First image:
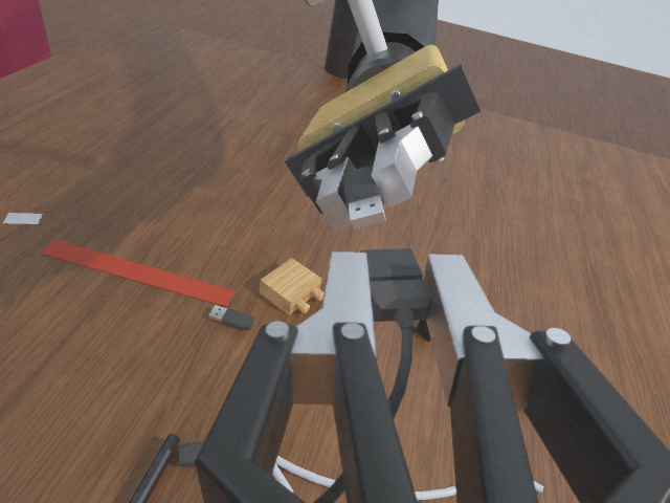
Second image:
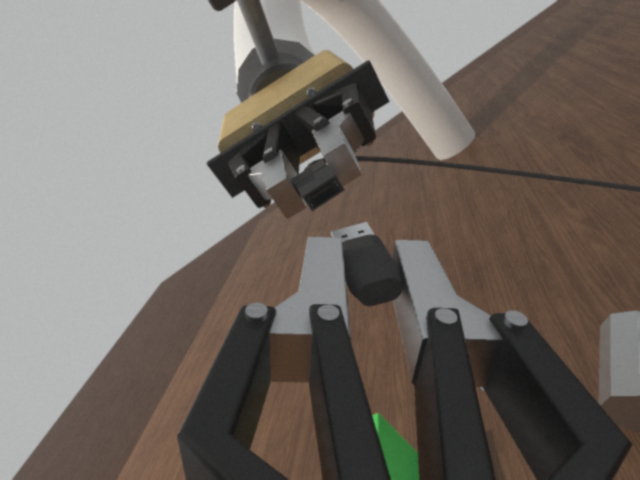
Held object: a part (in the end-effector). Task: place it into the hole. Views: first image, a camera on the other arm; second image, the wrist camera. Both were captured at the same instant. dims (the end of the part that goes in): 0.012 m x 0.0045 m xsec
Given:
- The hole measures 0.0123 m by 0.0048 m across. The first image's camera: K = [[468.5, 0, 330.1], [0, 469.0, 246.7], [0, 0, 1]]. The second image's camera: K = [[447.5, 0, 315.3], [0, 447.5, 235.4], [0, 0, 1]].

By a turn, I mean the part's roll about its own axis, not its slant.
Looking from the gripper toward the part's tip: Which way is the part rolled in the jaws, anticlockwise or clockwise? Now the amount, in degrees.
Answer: 15.1° anticlockwise
